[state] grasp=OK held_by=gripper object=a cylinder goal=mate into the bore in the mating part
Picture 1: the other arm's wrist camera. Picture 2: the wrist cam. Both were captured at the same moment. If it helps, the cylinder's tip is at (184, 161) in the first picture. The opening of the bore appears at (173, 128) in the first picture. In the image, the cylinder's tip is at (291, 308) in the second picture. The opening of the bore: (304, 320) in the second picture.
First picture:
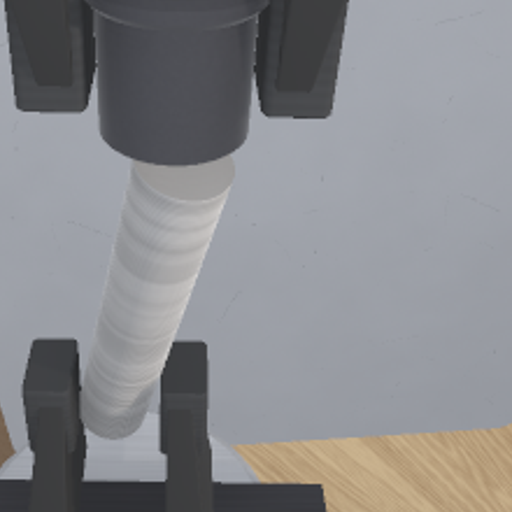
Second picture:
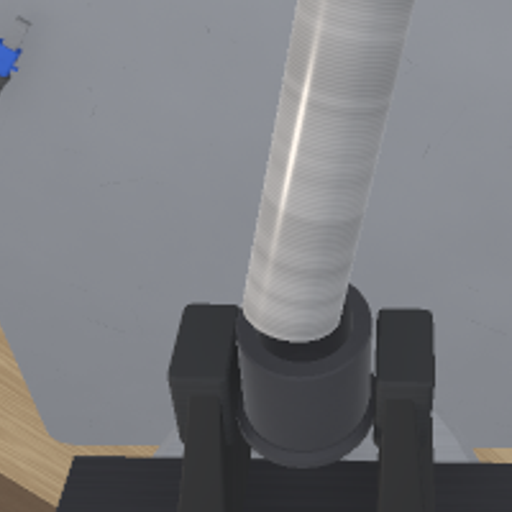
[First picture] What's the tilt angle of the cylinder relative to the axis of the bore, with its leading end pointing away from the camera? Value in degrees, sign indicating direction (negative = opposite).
-14

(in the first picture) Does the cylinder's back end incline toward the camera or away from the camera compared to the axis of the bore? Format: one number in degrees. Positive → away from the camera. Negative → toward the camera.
14

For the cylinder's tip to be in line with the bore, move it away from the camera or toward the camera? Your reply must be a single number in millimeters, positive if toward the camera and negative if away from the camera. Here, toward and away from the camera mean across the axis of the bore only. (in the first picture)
-1.6

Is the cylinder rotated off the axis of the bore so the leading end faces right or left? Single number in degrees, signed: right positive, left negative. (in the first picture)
10

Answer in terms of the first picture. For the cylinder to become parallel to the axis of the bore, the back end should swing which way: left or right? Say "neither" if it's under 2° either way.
right

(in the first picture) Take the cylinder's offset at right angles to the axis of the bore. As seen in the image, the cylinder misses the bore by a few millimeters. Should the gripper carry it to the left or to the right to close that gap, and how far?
To the left, 1.8 mm
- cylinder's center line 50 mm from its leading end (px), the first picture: (134, 332)
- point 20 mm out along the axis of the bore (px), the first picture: (171, 234)
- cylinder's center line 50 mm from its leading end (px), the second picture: (353, 17)
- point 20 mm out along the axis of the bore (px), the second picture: (301, 235)
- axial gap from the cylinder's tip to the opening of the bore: 4.9 mm
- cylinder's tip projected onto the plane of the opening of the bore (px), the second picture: (292, 328)
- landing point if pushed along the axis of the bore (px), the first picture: (185, 133)

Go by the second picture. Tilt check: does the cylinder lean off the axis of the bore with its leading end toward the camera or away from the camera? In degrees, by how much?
toward, 13°
